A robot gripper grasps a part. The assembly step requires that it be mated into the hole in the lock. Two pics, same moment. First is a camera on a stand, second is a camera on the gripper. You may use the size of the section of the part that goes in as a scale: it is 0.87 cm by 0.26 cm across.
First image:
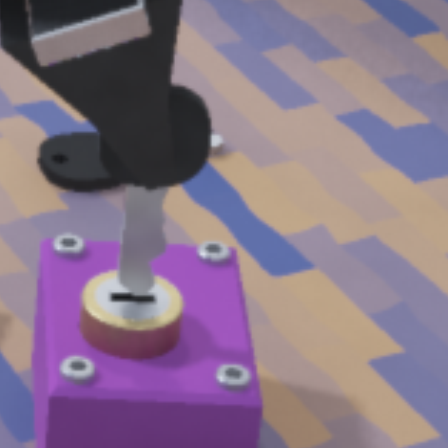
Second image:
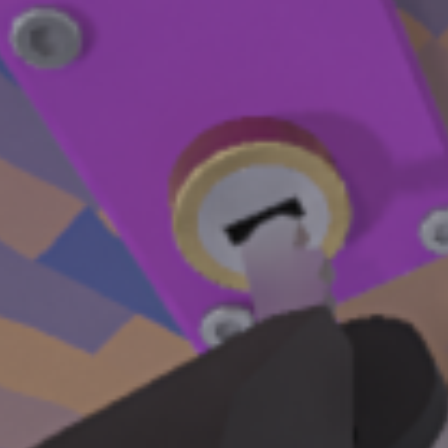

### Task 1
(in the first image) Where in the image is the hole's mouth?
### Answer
[132, 297]
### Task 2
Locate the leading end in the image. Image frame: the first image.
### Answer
[138, 291]
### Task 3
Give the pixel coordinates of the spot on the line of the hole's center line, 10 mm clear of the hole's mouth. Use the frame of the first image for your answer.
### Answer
[136, 255]
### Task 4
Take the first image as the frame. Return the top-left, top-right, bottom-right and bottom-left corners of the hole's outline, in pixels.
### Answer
[109, 292], [155, 294], [156, 303], [109, 301]
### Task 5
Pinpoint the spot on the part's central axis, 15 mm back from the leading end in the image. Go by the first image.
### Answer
[145, 227]
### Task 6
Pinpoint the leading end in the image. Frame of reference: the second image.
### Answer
[276, 228]
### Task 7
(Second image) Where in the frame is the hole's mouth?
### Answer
[264, 221]
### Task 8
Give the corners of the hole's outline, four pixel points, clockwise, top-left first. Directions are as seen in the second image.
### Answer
[221, 227], [296, 195], [306, 215], [233, 247]
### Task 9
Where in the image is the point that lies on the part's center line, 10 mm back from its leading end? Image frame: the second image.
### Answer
[289, 271]
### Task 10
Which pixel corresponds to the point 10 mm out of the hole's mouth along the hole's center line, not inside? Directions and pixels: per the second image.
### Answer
[277, 264]
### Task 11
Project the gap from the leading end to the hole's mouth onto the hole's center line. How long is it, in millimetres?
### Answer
1.9 mm
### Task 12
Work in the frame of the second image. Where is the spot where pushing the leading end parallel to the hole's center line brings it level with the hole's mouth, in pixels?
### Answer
[274, 220]
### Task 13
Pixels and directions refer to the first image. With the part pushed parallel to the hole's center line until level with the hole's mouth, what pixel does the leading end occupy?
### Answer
[137, 299]
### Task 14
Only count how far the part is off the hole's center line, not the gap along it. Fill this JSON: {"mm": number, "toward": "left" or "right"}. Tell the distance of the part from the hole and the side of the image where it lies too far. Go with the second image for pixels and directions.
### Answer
{"mm": 1.1, "toward": "right"}
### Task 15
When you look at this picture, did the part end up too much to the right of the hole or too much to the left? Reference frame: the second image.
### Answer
right
